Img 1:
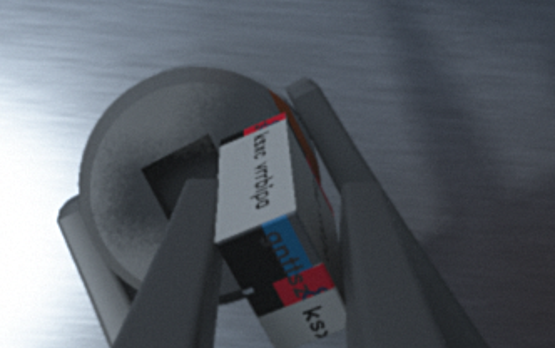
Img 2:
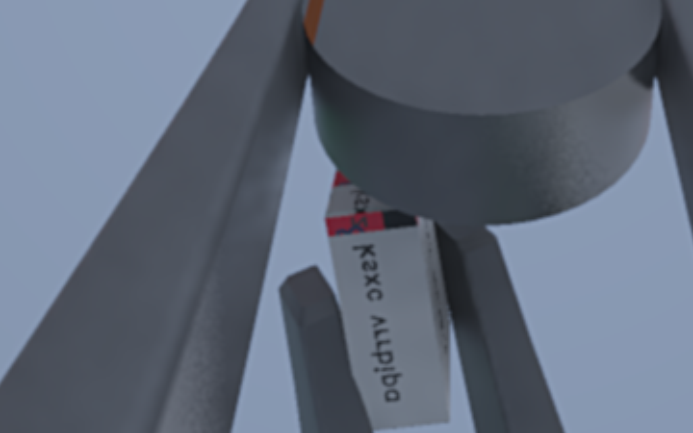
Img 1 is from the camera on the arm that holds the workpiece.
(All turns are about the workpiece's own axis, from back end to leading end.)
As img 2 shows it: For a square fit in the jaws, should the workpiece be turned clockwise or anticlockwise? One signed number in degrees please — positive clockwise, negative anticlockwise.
-25
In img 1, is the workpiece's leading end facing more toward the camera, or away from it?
Away
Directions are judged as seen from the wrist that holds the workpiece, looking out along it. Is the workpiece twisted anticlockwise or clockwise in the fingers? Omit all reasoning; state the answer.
Anticlockwise
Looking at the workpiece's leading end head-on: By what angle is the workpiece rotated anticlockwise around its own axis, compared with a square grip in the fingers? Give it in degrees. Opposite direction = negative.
-25
